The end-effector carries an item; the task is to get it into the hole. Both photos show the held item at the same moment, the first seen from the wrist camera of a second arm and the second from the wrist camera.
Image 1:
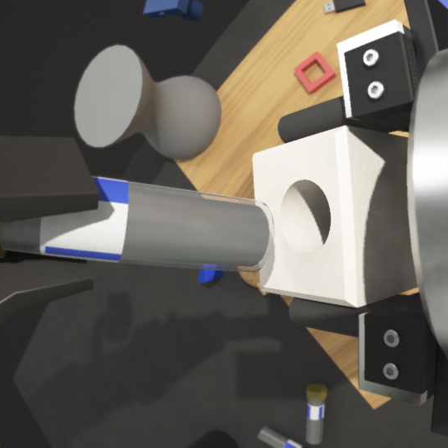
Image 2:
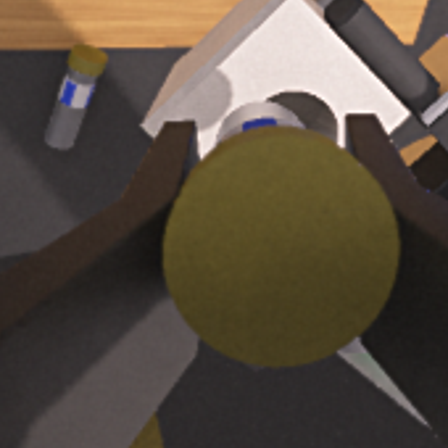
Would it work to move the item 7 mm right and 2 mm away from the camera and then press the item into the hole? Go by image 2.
No. Swing the item's back end 2° left and 11° away from the camera, pivoting on its tip. Then make that move, and guide it straight in.

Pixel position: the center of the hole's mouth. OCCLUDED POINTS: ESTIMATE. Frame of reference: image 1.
(303,217)

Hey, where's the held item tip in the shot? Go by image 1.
(258,236)

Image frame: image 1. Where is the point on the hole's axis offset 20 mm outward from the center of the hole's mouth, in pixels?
(240,221)

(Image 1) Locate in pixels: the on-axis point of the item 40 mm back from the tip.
(104,219)

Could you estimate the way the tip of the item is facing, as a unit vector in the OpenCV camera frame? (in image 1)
[0.89, 0.12, 0.44]

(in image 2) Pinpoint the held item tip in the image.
(261,146)

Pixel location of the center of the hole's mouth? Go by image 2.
(293,134)

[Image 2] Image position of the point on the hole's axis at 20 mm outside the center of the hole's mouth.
(299,167)

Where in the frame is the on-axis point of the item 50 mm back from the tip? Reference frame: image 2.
(272,200)

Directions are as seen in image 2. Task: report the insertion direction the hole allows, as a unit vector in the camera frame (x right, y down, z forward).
[-0.08, -0.28, 0.96]

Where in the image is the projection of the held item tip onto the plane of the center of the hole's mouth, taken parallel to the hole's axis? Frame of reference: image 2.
(261,129)

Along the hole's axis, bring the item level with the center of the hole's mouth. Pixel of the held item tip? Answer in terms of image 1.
(290,233)
